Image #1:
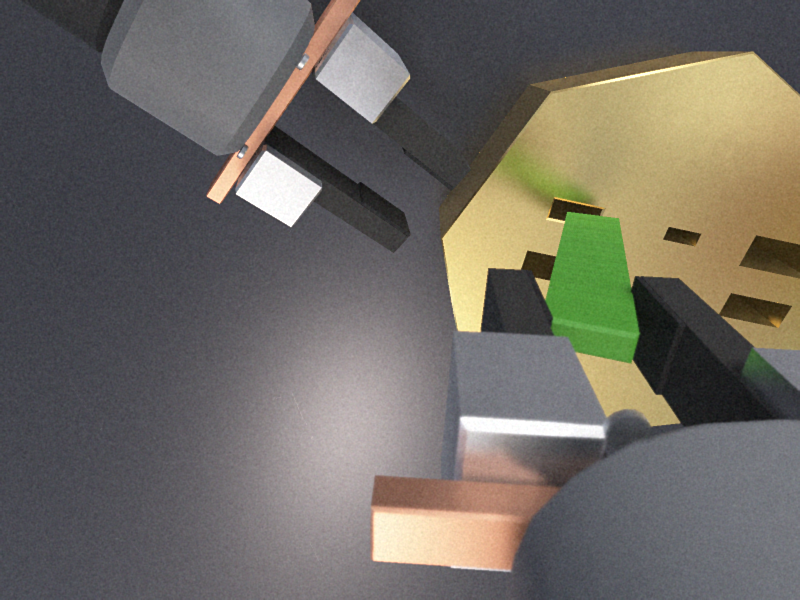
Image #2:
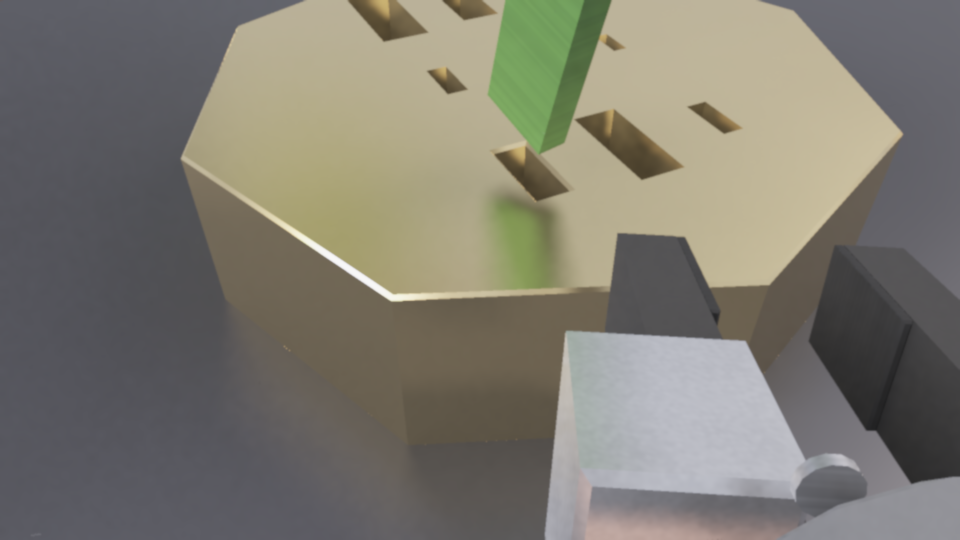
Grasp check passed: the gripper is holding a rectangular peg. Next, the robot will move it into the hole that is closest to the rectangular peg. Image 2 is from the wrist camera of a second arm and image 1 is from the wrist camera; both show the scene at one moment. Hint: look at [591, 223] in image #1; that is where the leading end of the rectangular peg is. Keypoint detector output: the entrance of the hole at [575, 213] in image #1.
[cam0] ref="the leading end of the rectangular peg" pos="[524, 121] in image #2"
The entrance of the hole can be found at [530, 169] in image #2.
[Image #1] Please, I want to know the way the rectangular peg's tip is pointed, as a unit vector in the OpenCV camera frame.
[0.35, -0.36, 0.87]
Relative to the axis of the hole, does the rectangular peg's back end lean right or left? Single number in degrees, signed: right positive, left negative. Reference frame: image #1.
-18
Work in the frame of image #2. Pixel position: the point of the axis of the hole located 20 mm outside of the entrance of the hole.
[534, 92]
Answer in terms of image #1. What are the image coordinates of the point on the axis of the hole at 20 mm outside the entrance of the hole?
[589, 228]
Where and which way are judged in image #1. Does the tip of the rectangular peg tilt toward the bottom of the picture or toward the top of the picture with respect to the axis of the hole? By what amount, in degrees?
4° down
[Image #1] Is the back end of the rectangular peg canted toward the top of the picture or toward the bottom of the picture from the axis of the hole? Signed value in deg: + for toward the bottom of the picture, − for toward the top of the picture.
-4
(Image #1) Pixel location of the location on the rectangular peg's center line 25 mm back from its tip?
[590, 238]
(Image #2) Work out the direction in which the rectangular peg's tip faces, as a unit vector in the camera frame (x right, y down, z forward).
[-0.13, 0.52, 0.84]
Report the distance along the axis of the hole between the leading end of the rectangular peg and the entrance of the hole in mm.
11 mm
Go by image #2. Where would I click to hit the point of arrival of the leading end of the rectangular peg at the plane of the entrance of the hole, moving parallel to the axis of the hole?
[523, 162]
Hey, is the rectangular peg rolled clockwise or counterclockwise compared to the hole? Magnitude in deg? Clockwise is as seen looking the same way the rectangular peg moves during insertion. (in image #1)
9° counterclockwise
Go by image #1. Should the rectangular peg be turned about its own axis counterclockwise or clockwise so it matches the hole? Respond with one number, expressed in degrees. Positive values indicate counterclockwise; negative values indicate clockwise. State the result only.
-9
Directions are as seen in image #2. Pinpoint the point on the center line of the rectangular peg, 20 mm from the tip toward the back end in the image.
[541, 54]
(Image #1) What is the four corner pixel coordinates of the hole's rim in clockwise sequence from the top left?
[555, 199], [603, 209], [595, 228], [548, 218]
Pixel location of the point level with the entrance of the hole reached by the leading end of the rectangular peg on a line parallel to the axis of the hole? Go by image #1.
[583, 215]
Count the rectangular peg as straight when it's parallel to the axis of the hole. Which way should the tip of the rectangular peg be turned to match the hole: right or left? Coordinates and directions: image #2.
Right
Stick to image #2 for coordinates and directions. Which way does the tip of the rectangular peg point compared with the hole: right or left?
Left
